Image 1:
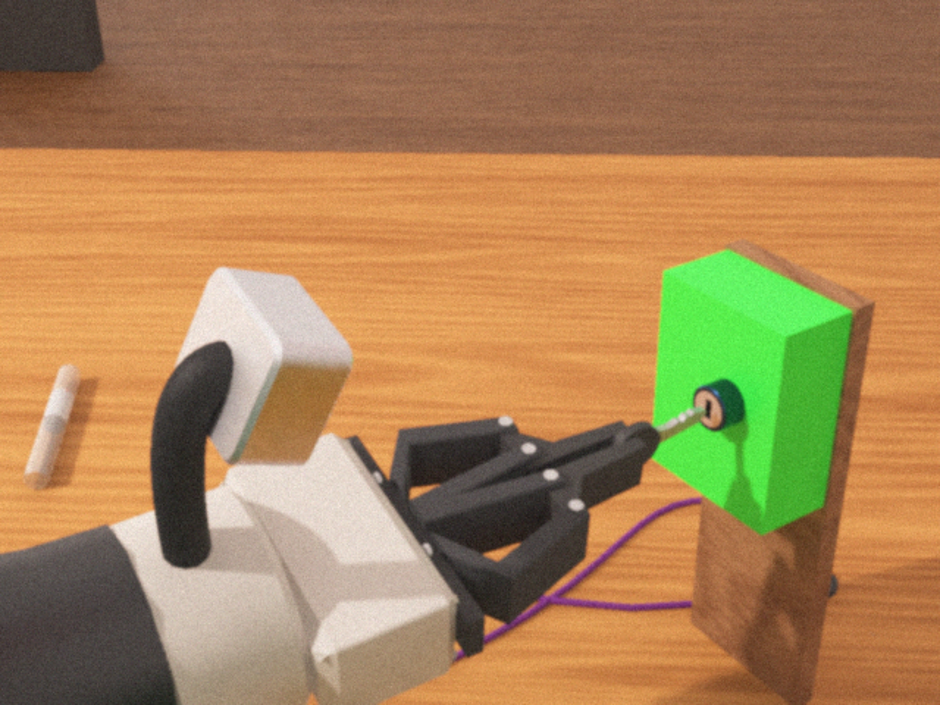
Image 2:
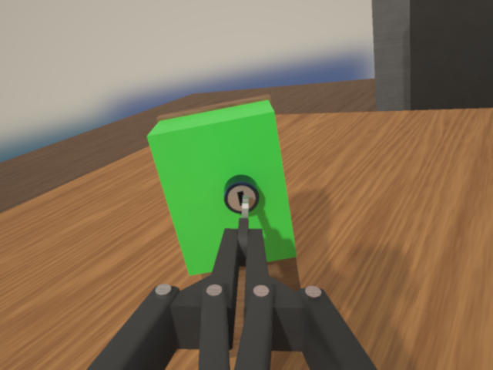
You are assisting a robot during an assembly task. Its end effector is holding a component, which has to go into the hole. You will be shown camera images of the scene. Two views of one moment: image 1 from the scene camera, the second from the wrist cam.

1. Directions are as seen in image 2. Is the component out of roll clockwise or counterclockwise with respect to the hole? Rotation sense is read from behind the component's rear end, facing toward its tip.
Clockwise
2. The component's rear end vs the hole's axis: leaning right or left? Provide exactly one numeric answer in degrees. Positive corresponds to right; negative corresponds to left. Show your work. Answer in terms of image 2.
Tip at [246, 196]
30 mm back along its center line: [243, 244]
If it were straight, that would be at [248, 229]
The difference has a component of 6.0 px left
At about 2.56 px/mm, that's 6.0 / 2.56 = 2.3 mm
Its rear end leans asin(2.3 / 30) = 4° that way, so its tip points right
So: -4
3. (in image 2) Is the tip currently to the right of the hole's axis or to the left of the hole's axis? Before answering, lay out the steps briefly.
Tip at [246, 196], hole at [241, 198]
Gap along the axis ≈ 5.0 mm
Pushed straight in, it lands at [245, 192]
Its miss has a component of 4.5 px right
Scale that way ≈ 2.1 px/mm
Offset = 4.5 / 2.1 = 2.1 mm
So: Right
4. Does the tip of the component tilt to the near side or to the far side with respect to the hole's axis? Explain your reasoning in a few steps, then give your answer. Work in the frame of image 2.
Tip at [246, 196]
30 mm back along its center line: [243, 244]
If it were straight, that would be at [248, 229]
The difference has a component of 15.8 px to the far side
At about 2.21 px/mm, that's 15.8 / 2.21 = 7.1 mm
Its rear end leans asin(7.1 / 30) = 14° that way, so its tip points to the near side
So: Near side
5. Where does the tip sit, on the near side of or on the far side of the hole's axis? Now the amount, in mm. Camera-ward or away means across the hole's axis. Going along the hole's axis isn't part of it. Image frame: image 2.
3.0 mm to the near side
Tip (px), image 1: [703, 410]
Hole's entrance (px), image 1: [708, 409]
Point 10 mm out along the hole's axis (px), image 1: [686, 418]
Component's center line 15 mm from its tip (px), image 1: [667, 429]
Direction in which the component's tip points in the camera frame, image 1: [0.86, -0.43, 0.27]
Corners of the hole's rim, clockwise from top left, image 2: [236, 191], [243, 190], [246, 204], [239, 206]
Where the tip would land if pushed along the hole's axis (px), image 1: [713, 405]
